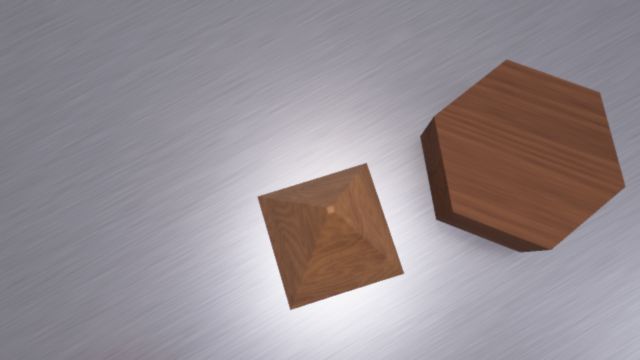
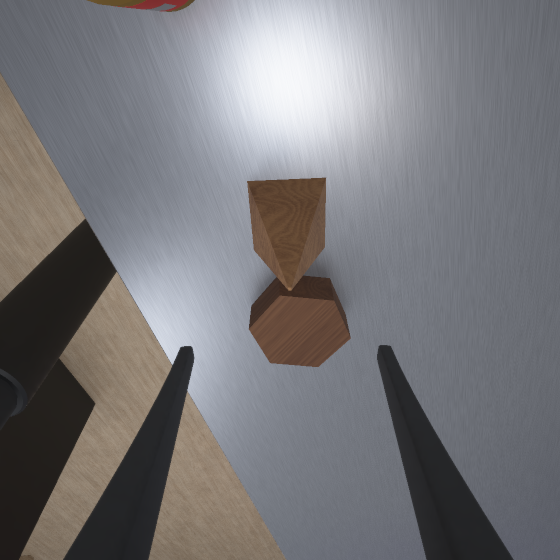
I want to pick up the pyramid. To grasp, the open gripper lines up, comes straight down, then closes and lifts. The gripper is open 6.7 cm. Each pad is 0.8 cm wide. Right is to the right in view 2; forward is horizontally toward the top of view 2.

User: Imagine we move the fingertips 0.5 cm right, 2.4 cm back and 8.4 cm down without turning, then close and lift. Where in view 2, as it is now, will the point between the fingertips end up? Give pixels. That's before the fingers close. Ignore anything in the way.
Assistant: (292, 279)

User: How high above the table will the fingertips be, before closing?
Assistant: 9.1 cm

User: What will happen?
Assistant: It's held firmly, and lifts cleanly.

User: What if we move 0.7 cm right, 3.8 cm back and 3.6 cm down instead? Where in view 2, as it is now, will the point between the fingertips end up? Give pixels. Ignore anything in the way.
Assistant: (299, 356)

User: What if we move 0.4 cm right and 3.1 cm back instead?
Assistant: (293, 408)
